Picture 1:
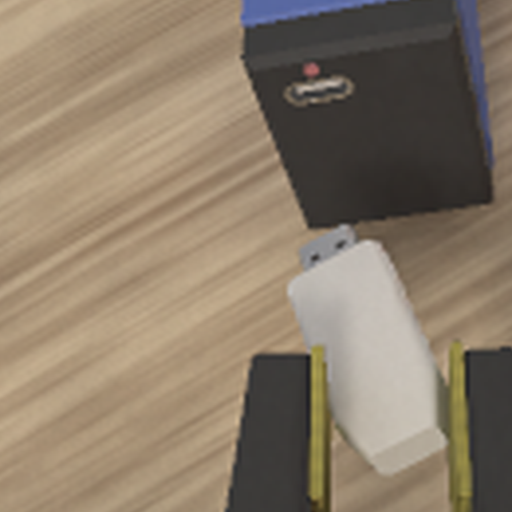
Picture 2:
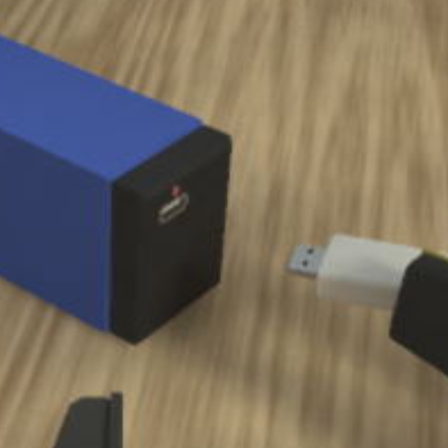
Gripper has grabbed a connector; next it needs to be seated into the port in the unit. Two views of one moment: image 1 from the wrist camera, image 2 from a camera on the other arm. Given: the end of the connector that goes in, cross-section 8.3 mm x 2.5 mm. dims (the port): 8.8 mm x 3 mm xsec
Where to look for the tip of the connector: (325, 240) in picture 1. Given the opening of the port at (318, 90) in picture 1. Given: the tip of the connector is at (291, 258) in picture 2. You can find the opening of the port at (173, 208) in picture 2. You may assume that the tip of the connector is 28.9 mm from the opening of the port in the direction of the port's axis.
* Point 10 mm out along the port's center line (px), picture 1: (317, 138)
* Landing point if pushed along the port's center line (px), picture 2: (177, 205)
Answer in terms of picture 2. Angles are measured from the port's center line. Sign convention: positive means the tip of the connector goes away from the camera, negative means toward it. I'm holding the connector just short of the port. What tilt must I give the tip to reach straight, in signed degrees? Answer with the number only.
11
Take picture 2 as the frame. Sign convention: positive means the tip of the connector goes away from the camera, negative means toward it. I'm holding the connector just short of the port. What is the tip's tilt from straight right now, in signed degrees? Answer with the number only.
-11
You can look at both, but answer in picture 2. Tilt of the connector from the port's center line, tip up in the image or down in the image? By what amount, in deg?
Down, 14 degrees
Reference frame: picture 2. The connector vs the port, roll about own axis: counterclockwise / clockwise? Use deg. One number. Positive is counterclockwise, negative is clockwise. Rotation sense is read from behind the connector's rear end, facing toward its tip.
10
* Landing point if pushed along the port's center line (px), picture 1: (328, 89)
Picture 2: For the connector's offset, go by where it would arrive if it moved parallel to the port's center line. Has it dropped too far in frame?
No
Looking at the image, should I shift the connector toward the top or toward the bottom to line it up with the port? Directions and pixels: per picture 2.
Shift it toward the bottom of the image.
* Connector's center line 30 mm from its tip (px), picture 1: (392, 409)
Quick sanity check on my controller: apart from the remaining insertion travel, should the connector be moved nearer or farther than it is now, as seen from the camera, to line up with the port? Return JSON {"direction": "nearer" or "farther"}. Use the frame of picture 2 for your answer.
{"direction": "nearer"}
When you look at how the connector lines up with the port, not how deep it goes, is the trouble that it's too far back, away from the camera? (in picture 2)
Yes
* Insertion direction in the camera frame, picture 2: [-0.78, -0.43, 0.46]
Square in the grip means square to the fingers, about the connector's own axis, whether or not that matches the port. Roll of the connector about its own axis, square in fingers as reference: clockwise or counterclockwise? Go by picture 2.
Counterclockwise
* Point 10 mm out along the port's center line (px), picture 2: (211, 225)
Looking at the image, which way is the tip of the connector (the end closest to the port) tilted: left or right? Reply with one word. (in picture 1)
left
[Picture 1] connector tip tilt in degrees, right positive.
-15
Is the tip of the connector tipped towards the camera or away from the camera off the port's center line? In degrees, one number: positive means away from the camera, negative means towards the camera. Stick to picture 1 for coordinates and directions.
9
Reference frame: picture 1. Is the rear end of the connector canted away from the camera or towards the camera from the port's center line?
Towards
